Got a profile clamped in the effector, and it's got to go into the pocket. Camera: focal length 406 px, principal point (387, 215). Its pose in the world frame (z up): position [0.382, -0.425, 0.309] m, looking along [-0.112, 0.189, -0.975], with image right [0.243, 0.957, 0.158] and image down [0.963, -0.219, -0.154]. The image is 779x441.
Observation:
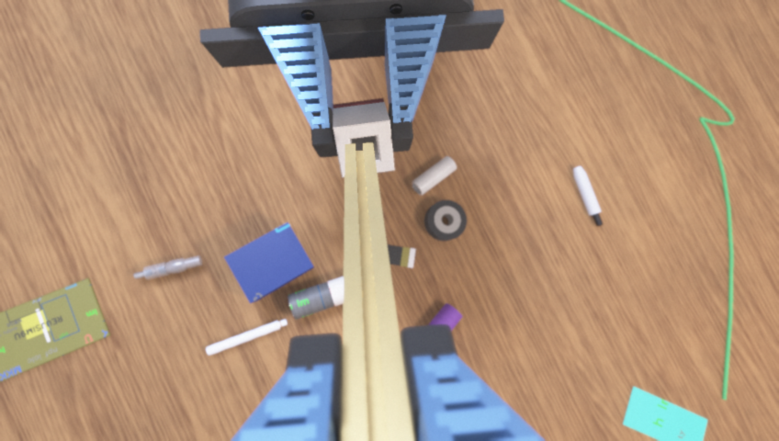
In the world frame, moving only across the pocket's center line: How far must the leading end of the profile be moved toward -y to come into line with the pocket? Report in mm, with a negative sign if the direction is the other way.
-2

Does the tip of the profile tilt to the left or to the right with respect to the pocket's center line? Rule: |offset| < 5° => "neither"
neither

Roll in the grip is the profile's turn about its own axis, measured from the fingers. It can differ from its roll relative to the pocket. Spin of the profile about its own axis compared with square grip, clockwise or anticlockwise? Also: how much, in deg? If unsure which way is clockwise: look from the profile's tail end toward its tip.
0°

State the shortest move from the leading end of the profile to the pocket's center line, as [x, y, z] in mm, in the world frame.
[3.4, 2.2, -2.6]

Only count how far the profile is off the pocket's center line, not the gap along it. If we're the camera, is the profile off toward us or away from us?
toward us

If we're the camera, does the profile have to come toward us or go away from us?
away from us

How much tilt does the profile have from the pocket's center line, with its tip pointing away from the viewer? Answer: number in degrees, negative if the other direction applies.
2

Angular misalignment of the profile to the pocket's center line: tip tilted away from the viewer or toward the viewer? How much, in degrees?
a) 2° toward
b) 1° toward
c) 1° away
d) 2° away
d

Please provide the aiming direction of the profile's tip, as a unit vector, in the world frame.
[-0.63, 0.20, -0.75]
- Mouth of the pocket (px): (365, 150)
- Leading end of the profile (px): (359, 156)
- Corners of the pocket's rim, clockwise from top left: (349, 139), (376, 136), (379, 160), (353, 163)
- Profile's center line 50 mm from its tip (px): (364, 236)
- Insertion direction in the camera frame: [-0.11, -0.56, 0.82]
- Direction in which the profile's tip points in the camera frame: [-0.08, -0.54, 0.84]
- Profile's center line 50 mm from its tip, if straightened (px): (369, 240)
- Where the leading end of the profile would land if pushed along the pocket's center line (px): (358, 141)
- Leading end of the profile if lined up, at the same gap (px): (367, 165)
